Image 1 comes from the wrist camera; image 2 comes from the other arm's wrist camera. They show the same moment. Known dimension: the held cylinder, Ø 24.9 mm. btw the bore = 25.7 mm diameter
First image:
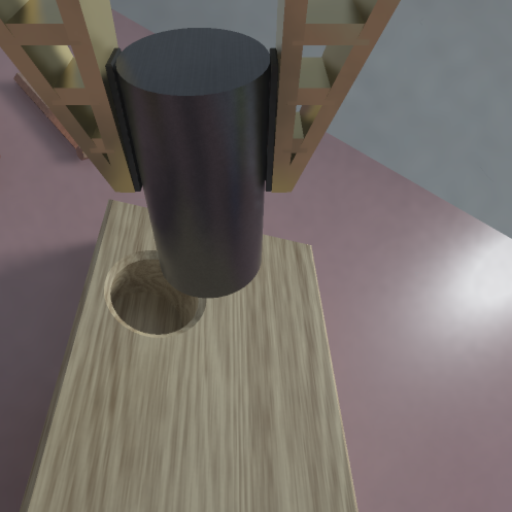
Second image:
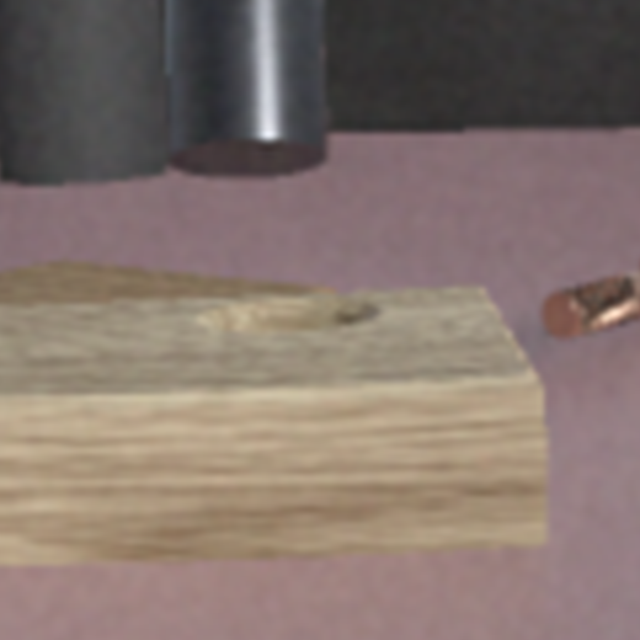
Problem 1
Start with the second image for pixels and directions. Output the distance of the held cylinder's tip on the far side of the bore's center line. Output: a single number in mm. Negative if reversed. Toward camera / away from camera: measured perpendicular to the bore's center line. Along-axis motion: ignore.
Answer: -8.4

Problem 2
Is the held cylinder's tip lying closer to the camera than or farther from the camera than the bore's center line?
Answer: Closer

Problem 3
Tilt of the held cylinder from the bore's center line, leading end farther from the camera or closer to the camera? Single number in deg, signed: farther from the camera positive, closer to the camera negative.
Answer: -20

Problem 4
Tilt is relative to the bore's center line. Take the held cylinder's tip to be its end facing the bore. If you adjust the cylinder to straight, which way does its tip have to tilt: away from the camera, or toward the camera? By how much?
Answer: Away from the camera, 20 degrees

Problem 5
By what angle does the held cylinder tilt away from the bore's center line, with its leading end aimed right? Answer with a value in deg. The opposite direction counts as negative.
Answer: -1
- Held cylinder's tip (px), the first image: (211, 255)
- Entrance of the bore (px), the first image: (157, 290)
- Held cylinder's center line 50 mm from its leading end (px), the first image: (193, 57)
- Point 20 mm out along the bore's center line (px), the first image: (173, 248)
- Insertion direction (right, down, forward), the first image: [-0.34, 0.66, 0.67]
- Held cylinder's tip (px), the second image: (248, 160)
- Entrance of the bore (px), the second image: (289, 314)
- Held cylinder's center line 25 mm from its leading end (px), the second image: (243, 7)
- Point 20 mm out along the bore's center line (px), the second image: (283, 191)
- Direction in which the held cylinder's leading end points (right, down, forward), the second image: [0.00, 0.95, -0.31]
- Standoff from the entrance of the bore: 26.1 mm
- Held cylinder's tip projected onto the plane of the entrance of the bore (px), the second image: (256, 325)
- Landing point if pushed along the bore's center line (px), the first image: (184, 311)
